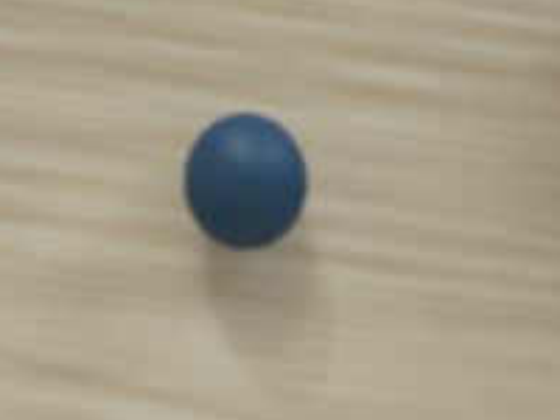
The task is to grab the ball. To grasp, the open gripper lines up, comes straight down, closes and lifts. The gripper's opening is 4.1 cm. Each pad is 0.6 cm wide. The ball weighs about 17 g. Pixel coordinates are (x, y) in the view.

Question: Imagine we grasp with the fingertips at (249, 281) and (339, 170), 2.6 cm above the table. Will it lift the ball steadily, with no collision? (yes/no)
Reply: no
